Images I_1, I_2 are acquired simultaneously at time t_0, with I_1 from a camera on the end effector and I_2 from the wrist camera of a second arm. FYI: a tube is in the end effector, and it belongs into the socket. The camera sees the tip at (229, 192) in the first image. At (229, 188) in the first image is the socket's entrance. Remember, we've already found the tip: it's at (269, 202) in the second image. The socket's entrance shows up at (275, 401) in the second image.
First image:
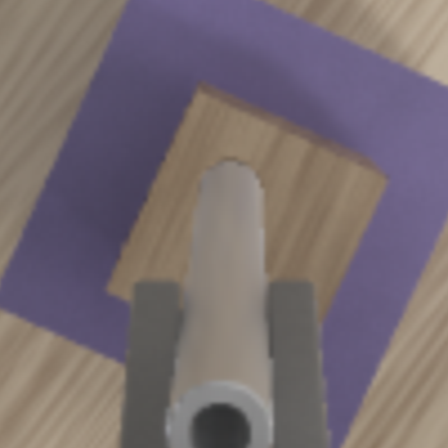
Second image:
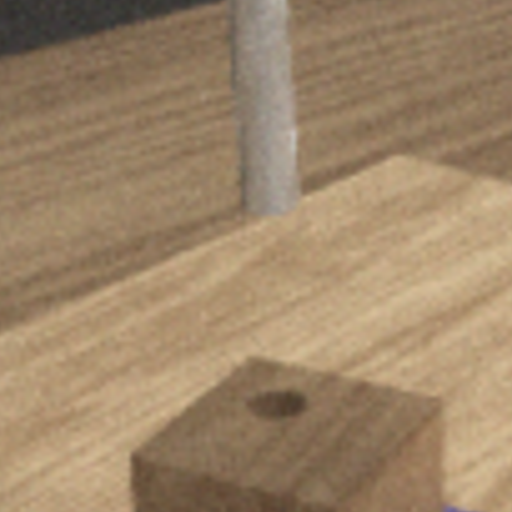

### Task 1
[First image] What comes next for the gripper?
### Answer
Tilt the tube's tail end 6 degrees up in the image, pivoting on its tip. Shift the tube 3.4 mm down in the image. Then push it straight in.
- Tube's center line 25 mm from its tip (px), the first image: (227, 247)
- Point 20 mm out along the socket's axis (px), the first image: (230, 208)
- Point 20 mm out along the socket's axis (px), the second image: (271, 274)
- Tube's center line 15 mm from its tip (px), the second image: (263, 104)
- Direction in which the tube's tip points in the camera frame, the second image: [0.05, 0.87, 0.48]
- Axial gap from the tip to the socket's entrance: 29.3 mm
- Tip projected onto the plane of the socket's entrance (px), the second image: (276, 390)
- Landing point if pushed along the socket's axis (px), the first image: (228, 165)
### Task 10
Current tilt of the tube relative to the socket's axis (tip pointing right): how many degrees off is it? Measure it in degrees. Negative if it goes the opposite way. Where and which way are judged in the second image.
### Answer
2
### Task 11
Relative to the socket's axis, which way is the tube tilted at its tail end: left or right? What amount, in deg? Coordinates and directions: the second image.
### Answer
Left, 2 degrees
